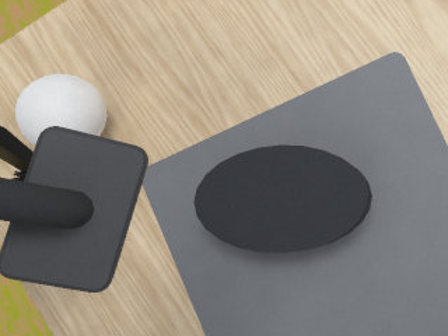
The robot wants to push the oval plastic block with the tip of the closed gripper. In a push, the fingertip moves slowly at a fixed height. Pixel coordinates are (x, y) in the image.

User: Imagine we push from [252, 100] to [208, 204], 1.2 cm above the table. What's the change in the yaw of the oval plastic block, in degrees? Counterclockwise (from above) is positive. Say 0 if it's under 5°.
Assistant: 25
